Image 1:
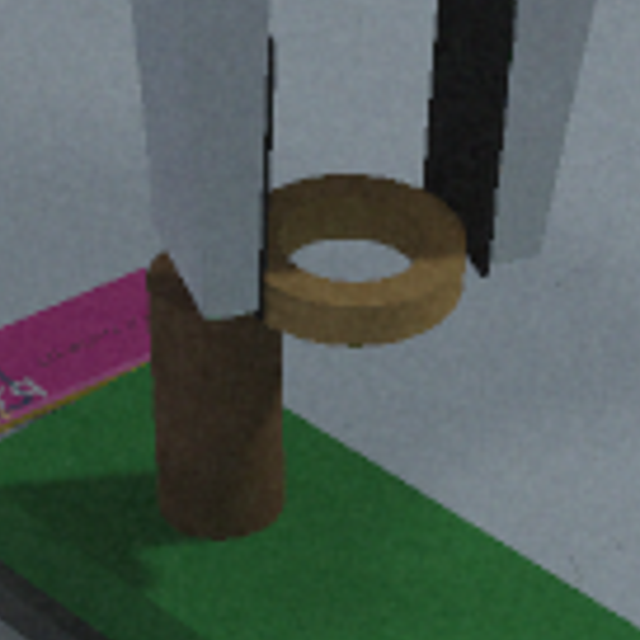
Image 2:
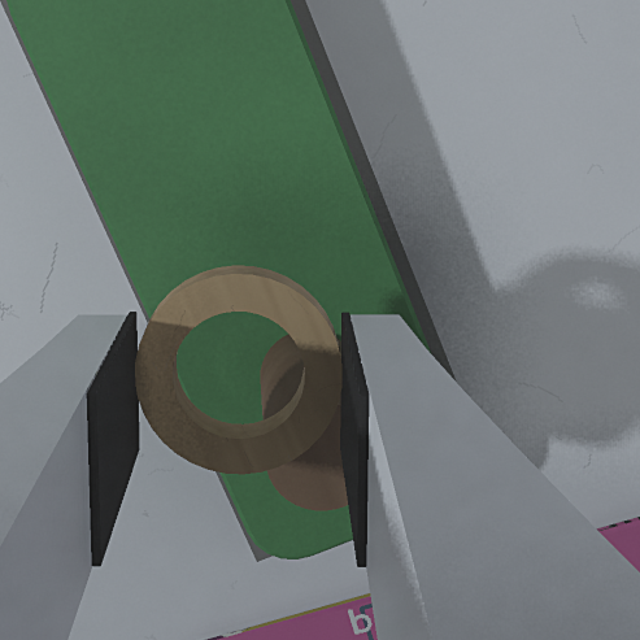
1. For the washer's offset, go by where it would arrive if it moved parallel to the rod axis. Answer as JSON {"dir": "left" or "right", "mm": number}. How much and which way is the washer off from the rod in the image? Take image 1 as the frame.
{"dir": "right", "mm": 14}
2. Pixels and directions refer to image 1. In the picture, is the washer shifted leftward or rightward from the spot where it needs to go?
It's shifted rightward.
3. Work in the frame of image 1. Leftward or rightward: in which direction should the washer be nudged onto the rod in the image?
Leftward
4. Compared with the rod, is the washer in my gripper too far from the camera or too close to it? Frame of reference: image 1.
It's too close to the camera.
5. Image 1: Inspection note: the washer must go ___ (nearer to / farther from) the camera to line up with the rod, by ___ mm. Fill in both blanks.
Farther from, 10 mm
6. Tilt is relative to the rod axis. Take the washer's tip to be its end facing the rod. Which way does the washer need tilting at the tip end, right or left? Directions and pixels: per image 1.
Right
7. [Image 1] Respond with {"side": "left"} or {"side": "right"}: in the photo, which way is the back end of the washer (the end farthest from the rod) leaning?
{"side": "right"}
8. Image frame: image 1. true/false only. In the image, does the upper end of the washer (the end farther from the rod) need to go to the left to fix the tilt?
true
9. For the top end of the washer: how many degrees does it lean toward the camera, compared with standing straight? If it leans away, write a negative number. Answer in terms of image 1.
+2°
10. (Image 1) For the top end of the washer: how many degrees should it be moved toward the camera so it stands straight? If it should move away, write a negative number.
-2°
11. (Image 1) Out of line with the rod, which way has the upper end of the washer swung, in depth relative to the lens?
Toward the lens
